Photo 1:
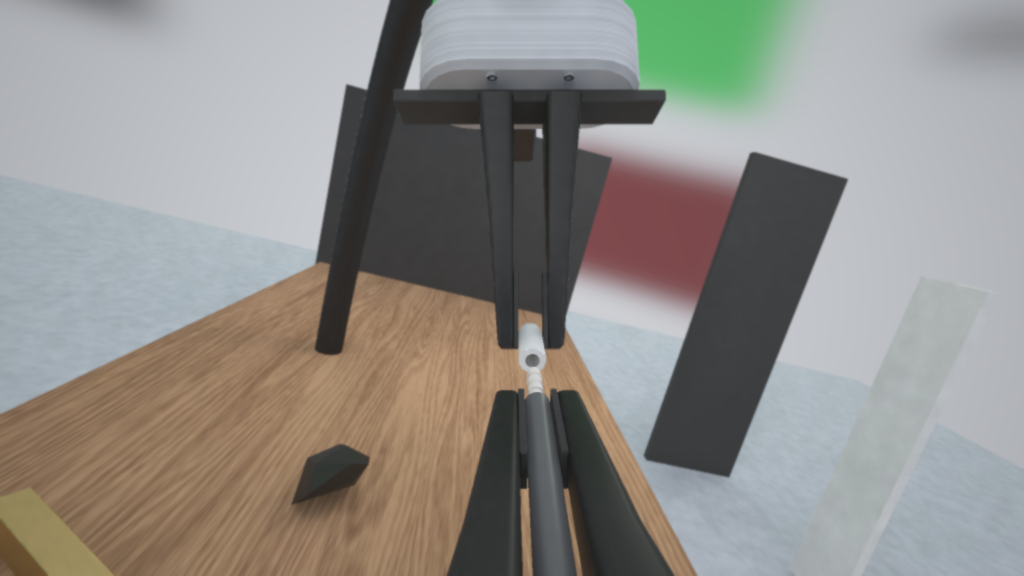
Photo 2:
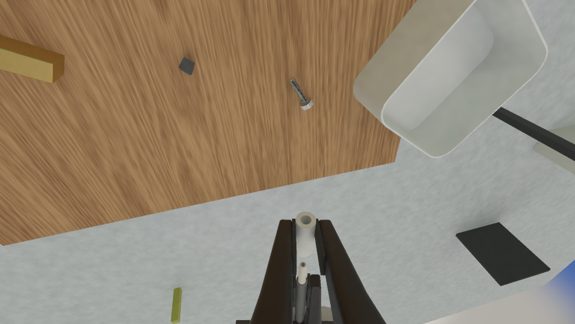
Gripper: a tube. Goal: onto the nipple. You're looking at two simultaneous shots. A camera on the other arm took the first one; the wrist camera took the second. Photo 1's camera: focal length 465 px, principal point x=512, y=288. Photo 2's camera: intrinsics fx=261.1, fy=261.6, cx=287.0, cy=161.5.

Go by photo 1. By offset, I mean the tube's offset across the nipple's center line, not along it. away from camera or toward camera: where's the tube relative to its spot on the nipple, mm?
away from camera, 2.1 mm

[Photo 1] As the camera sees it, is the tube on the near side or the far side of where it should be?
the far side

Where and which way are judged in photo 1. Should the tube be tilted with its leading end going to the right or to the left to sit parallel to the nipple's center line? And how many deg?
0°

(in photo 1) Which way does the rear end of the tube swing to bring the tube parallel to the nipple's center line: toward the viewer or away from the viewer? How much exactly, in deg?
0°

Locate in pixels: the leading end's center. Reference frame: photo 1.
x=532, y=360

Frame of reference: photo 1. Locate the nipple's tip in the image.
x=533, y=372

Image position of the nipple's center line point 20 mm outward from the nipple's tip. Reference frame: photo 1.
x=531, y=350

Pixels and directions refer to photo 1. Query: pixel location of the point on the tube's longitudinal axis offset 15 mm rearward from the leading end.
x=531, y=346

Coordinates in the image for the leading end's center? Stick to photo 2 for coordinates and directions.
x=303, y=249

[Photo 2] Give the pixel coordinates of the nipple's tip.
x=302, y=264

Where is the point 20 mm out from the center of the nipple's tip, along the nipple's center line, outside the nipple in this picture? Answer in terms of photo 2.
x=304, y=247

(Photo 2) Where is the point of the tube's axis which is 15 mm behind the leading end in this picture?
x=304, y=234

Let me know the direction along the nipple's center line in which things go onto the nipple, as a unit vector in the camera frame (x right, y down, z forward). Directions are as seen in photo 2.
[0.01, 0.75, 0.66]

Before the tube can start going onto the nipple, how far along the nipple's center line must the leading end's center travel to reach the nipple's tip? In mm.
14.8 mm

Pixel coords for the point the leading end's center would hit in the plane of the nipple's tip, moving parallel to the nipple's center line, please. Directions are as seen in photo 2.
x=303, y=261

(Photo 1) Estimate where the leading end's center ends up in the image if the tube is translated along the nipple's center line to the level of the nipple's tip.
x=534, y=377
